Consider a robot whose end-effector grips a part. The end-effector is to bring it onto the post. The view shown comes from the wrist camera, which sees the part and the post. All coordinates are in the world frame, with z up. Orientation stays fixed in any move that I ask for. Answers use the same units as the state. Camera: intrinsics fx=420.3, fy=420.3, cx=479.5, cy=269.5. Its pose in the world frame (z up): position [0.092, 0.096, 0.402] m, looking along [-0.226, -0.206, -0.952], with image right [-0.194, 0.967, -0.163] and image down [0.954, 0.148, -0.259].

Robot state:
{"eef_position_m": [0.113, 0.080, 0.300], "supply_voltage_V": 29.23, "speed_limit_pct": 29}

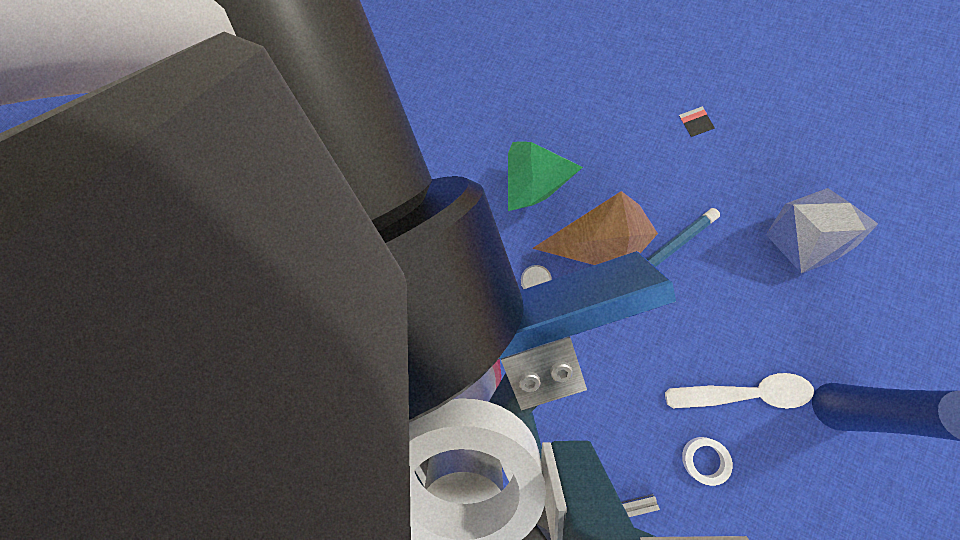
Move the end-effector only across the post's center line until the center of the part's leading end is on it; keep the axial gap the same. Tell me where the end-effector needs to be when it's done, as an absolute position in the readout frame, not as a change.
[0.127, 0.081, 0.291]
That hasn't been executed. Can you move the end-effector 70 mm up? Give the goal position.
[0.113, 0.080, 0.370]
